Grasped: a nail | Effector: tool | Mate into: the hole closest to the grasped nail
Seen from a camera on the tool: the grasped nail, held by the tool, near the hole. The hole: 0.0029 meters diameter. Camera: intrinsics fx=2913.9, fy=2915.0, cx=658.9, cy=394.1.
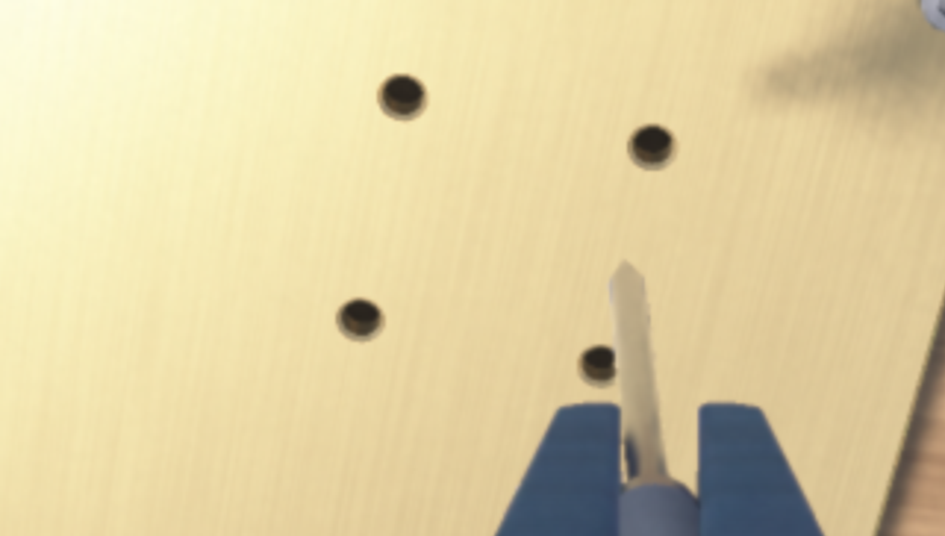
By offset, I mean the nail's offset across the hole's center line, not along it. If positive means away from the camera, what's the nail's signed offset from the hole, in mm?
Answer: -2 mm
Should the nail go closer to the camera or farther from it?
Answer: Farther
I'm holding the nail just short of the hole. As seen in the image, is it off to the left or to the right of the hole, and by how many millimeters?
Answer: To the left, 2 mm
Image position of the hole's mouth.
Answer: (652, 147)
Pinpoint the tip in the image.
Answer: (624, 261)
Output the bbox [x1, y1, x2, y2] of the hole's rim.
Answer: [632, 128, 673, 166]
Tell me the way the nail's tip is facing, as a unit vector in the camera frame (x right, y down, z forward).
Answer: [-0.06, -0.46, 0.88]
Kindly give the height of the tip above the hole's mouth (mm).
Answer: 22 mm
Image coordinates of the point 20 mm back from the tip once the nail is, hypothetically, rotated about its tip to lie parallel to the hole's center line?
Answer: (620, 416)
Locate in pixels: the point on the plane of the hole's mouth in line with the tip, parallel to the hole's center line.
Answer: (627, 124)
